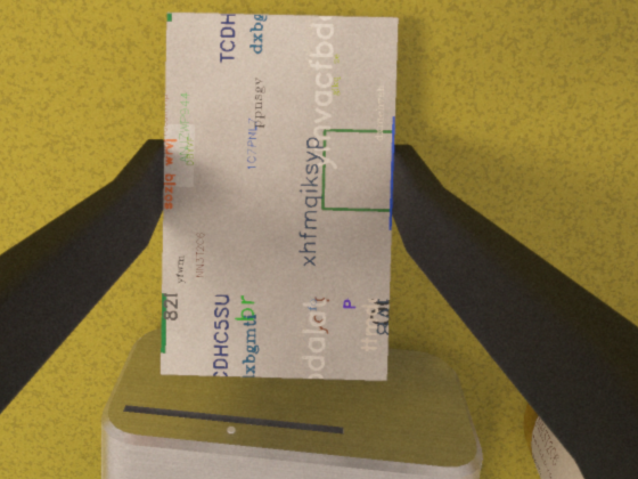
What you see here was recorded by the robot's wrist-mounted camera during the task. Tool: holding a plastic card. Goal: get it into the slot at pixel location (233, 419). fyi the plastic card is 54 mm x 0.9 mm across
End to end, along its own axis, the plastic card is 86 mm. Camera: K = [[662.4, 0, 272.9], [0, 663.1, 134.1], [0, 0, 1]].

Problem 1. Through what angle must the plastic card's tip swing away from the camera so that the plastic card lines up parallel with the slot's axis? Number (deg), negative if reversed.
+14

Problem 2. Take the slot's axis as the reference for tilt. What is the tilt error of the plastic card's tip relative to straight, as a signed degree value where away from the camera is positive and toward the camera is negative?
-14°

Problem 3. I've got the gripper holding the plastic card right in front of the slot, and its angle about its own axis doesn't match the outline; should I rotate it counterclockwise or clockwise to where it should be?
Rotate it 2° clockwise.

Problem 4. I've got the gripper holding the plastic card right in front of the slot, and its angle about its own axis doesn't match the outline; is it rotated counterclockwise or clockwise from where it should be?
It's rotated 2° counterclockwise from where it should be.

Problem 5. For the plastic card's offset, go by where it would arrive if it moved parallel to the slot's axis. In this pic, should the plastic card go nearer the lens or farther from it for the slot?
Farther

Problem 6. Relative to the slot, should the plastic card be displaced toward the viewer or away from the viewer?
Away from the viewer

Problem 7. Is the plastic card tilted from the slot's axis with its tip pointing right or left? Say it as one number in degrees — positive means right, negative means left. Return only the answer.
+3

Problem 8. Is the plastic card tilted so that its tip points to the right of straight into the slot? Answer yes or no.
yes

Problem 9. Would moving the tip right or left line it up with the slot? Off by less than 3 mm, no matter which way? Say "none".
left

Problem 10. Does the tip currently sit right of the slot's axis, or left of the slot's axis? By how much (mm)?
9.1 mm right
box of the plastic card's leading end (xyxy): [166, 373, 381, 380]
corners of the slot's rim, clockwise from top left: [125, 405], [343, 427], [343, 434], [123, 411]
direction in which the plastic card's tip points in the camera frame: [-0.02, 1.00, 0.04]
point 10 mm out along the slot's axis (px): [235, 385]
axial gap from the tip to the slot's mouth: 16.0 mm
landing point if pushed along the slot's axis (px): [269, 432]
